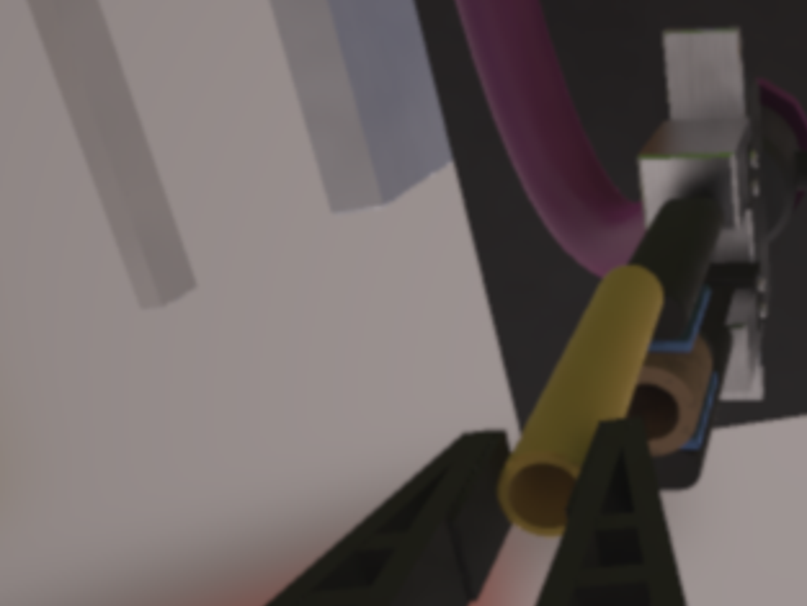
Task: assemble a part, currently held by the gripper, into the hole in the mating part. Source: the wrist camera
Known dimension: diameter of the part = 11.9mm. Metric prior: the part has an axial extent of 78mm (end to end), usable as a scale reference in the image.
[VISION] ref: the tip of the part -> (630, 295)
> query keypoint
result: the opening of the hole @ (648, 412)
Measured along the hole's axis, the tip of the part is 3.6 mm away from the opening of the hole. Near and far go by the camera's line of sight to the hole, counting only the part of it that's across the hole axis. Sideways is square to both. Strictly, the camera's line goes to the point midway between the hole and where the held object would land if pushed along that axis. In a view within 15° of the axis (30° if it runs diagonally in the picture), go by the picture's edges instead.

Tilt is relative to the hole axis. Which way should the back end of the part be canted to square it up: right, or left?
It should be canted left.
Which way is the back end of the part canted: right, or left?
It's canted right.
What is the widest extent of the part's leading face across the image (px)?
65 px
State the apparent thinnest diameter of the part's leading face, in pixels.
60 px
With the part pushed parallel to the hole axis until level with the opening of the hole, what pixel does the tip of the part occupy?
(634, 289)
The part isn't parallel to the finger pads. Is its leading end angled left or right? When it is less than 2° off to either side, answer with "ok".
ok
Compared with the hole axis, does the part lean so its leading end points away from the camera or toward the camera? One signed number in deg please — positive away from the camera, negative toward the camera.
+3
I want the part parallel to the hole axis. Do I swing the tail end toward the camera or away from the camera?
Away
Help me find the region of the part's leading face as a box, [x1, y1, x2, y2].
[598, 265, 662, 326]
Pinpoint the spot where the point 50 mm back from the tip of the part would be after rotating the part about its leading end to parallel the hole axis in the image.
(569, 413)
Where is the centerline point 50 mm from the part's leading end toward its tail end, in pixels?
(584, 403)
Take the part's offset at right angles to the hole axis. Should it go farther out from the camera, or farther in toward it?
Farther out from the camera, 22.8 mm.
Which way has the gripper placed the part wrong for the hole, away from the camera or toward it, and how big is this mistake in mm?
Toward the camera, 22.8 mm.
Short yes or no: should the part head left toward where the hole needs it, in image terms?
No
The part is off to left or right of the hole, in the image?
Left
